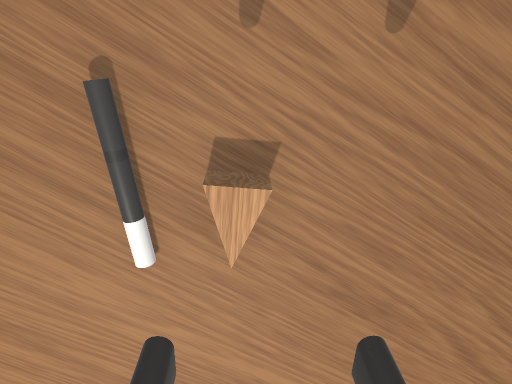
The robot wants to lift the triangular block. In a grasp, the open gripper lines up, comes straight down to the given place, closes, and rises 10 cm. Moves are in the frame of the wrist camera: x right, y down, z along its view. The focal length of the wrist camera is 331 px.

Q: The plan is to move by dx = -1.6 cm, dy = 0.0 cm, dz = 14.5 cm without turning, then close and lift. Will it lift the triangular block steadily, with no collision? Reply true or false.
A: false

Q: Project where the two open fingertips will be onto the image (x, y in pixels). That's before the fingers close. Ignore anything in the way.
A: (198, 268) and (281, 269)

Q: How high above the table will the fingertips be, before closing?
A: 1.1 cm
